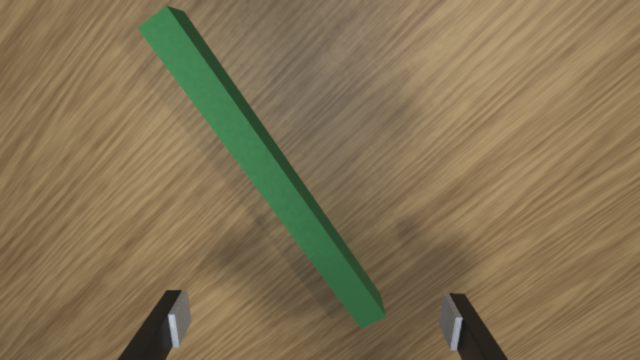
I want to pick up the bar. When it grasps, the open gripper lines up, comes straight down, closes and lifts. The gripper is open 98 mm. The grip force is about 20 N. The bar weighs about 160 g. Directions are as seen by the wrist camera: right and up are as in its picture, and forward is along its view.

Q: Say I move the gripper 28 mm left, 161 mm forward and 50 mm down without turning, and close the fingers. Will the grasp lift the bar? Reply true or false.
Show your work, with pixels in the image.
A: Open fingertips: (225, 298) and (342, 299)
Their height above the table: 13 mm
Way in: a finger hits the bar at (345, 305).
Answer: false

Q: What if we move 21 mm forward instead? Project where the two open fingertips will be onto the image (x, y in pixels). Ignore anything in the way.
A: (206, 289) and (425, 292)

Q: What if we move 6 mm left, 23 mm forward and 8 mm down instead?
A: (195, 305) and (410, 307)

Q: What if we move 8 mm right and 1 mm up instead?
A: (210, 303) and (460, 306)
